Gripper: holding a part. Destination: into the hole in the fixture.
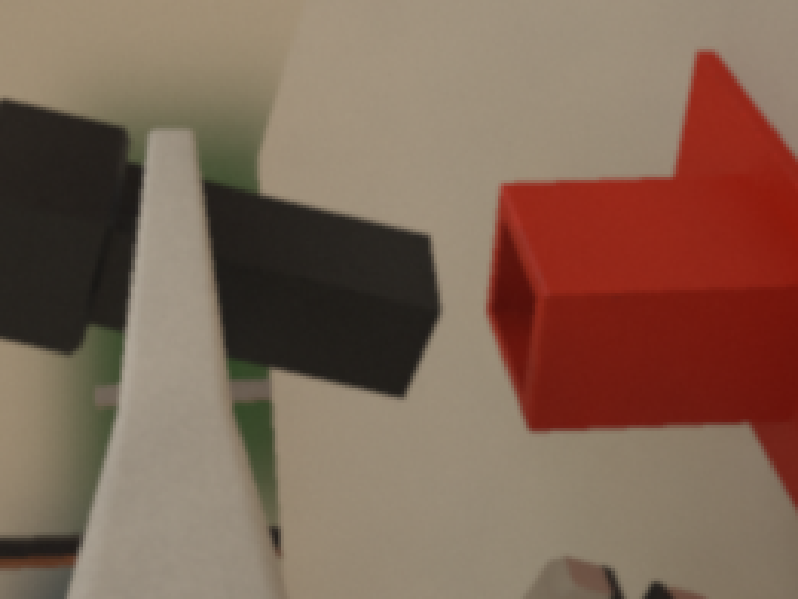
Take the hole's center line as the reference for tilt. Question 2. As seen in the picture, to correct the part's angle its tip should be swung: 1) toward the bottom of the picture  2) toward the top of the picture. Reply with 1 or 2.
2
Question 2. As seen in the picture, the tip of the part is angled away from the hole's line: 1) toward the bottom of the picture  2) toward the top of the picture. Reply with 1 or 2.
1
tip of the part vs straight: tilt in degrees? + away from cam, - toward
+5°
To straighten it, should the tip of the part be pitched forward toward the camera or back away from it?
The tip should be pitched forward toward the camera.
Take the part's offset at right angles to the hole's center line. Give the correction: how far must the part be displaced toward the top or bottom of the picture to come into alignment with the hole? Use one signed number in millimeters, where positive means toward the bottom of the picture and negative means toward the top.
-0.9 mm
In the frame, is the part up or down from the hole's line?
It's down from the line in the frame.
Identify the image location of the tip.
(417, 316)
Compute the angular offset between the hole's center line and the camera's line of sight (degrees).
75°
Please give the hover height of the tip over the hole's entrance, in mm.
11.4 mm
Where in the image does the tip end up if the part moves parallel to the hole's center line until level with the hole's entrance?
(514, 312)
